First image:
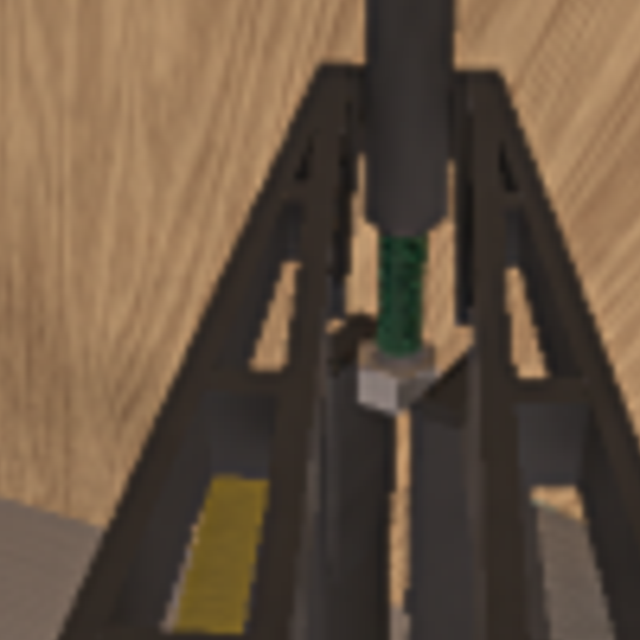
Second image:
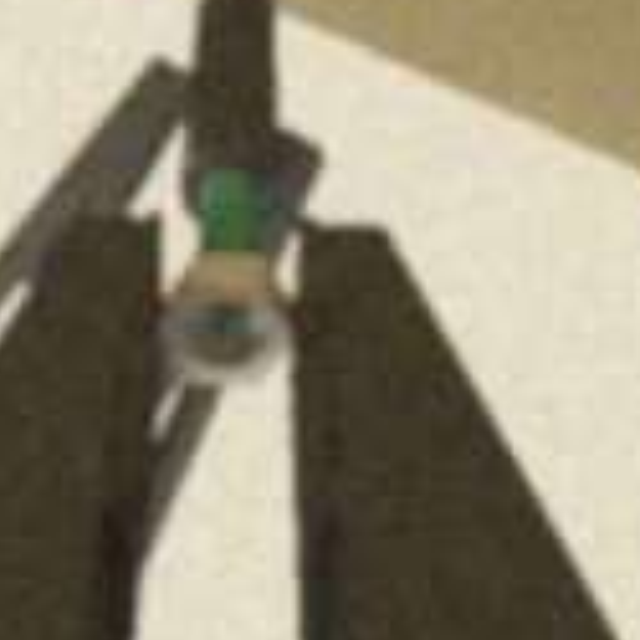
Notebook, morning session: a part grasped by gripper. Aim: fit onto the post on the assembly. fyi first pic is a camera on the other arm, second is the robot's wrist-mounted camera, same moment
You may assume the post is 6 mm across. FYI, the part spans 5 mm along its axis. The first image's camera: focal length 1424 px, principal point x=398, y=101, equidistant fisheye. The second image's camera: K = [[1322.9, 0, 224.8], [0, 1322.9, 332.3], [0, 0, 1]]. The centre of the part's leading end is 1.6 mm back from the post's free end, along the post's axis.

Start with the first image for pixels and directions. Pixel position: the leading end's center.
x=398, y=354
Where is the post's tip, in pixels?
x=399, y=345
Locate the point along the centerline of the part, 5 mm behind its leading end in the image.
x=399, y=388
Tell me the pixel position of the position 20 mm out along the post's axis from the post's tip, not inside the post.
x=394, y=473
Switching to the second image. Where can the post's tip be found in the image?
x=227, y=293
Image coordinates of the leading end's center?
x=229, y=302
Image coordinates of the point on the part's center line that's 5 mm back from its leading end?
x=224, y=335
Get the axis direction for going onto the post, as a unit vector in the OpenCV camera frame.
[0.02, -0.56, 0.83]
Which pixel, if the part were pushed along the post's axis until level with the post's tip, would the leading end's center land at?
x=229, y=291
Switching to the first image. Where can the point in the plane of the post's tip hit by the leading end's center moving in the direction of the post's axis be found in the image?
x=398, y=344
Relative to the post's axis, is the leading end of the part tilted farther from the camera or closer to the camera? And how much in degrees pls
farther, 1°
